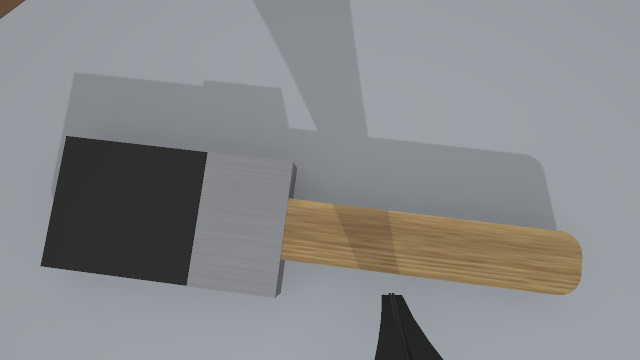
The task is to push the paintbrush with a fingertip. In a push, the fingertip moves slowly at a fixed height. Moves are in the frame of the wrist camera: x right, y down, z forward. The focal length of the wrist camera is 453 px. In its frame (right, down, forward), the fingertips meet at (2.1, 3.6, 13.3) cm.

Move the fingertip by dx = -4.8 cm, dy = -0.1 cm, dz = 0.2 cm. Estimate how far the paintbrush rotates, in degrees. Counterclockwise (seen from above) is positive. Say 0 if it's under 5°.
-9
